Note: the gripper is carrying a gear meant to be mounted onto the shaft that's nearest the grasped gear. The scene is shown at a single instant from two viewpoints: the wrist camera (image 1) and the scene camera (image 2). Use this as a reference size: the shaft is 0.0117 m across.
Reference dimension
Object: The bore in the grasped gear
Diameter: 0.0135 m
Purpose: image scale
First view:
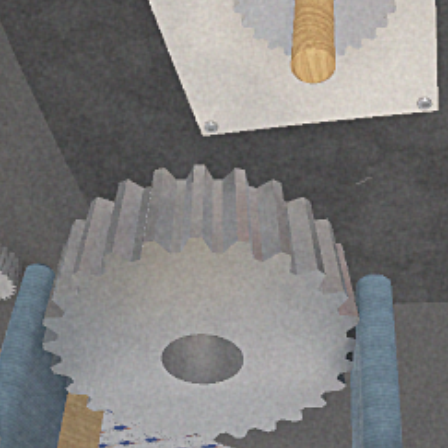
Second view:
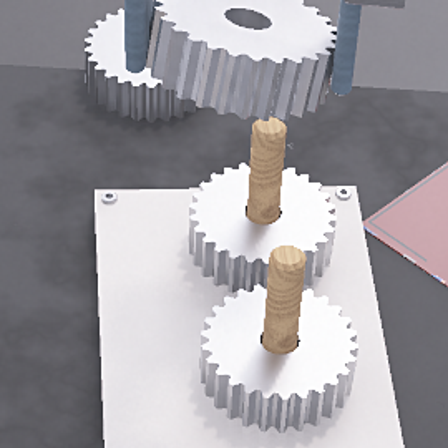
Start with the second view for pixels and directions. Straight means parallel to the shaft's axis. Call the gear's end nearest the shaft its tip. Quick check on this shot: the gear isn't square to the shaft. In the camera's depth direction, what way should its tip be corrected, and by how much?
Away from the camera, 13.6°
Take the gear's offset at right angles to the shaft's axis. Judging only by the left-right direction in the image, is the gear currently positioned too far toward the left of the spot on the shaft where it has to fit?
Yes
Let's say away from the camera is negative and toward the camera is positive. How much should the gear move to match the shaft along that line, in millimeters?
+2.8 mm
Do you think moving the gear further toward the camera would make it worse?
No
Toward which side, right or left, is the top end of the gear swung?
right
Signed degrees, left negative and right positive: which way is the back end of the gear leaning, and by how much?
+8.0°
